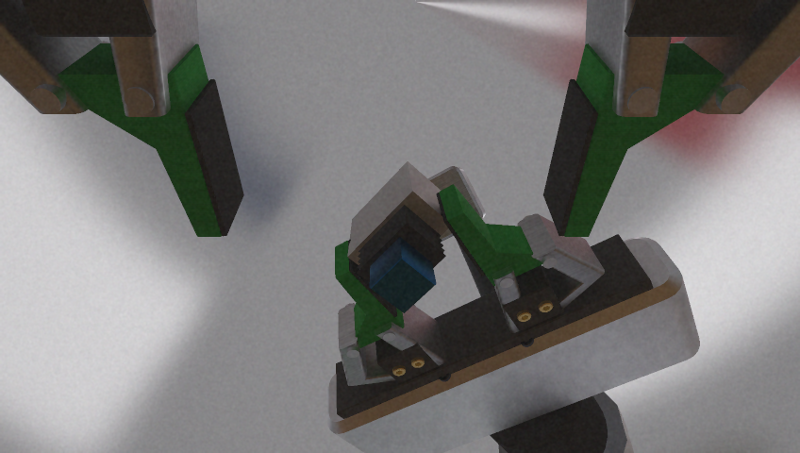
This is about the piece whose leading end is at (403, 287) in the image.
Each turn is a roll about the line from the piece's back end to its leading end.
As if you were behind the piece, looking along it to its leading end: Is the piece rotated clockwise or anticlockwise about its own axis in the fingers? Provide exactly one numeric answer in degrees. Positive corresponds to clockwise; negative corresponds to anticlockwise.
16
